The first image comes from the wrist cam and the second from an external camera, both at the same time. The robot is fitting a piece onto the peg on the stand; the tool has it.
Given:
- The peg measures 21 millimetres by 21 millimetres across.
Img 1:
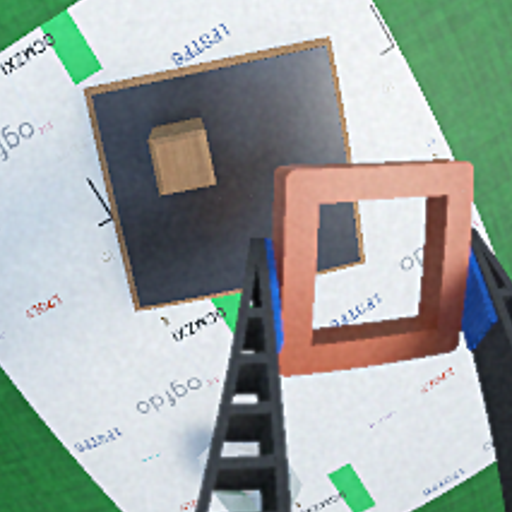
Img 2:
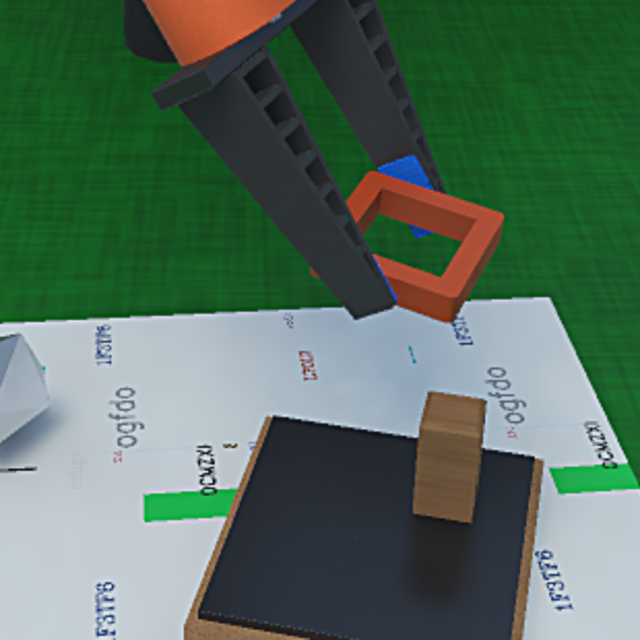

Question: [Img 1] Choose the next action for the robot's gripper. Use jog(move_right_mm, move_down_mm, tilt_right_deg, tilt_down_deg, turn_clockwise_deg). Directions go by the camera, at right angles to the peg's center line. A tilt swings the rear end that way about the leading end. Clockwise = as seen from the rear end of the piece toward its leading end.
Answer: jog(-41.7, -6.5, -5, 6, -12)

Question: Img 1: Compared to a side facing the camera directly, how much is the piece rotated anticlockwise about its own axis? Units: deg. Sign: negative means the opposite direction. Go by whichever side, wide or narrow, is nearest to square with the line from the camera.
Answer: 32
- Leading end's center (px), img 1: [365, 259]
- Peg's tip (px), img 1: [182, 163]
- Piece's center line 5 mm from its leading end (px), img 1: [374, 265]
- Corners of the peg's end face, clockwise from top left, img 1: [154, 145], [200, 136], [209, 181], [163, 190]
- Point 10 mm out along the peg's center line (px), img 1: [182, 169]
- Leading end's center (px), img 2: [406, 257]
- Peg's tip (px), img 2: [453, 409]
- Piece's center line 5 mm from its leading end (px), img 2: [408, 244]
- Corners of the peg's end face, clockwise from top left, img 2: [433, 391], [481, 398], [475, 428], [426, 420]
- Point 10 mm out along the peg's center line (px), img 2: [456, 386]
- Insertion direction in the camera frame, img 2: [-0.04, 0.88, 0.46]
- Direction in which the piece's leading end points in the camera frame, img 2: [-0.09, 0.82, 0.57]
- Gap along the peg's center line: 83.5 mm
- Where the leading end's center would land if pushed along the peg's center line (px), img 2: [391, 475]
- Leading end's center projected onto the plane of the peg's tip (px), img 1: [295, 181]

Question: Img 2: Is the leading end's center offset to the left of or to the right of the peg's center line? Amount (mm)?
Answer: Left, 19.0 mm
